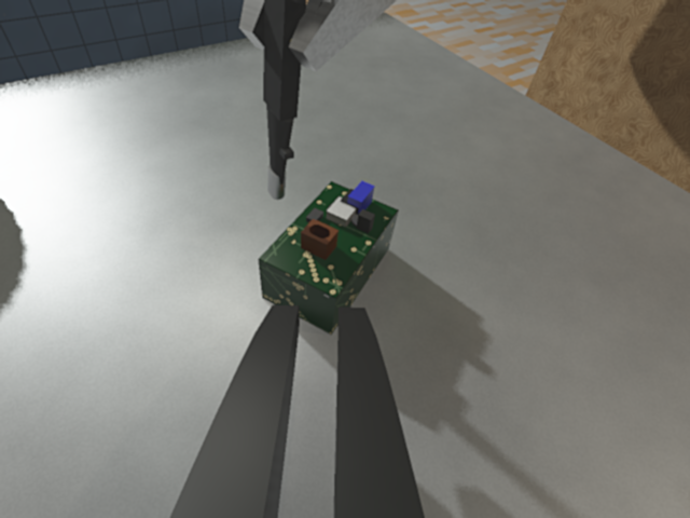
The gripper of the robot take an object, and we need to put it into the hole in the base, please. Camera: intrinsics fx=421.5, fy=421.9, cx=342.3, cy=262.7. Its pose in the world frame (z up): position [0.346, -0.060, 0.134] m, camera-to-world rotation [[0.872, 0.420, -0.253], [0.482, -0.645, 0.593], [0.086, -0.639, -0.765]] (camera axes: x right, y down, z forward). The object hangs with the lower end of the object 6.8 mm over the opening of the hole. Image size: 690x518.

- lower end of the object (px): (276, 193)
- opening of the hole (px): (319, 231)
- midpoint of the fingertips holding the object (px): (277, 49)
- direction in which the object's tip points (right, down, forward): [-0.15, 0.63, 0.76]
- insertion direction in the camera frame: [-0.09, 0.64, 0.76]
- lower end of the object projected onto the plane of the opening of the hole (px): (276, 208)
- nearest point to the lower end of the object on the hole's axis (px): (320, 216)
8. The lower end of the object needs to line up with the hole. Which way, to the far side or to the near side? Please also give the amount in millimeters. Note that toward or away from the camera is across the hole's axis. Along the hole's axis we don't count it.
near side, 10.7 mm
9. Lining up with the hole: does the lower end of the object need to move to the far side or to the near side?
near side
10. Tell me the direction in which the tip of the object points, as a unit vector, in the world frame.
[-0.06, -0.03, -1.00]
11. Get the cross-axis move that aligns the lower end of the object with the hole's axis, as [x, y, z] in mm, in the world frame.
[18.1, -1.1, 0.0]
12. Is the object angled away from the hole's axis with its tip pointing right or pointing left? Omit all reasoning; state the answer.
left
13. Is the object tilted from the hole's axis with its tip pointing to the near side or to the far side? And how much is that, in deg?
far side, 1°
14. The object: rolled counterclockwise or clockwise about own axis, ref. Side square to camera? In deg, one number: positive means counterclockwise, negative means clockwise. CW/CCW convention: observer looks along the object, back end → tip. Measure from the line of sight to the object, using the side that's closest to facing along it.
27
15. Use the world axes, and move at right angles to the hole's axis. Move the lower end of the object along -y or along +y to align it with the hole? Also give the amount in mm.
-y, 1.1 mm
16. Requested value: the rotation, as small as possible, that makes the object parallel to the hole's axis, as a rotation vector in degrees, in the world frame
[2, -4, 0]
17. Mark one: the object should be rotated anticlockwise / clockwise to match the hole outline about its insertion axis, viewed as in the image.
anticlockwise
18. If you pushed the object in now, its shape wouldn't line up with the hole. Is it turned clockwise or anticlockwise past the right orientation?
It's turned clockwise past it.
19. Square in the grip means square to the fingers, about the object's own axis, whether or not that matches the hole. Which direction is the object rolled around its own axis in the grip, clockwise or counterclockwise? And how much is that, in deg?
clockwise, 22°
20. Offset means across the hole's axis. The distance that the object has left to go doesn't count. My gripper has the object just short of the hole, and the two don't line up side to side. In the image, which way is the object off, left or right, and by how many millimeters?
Left, 14.7 mm
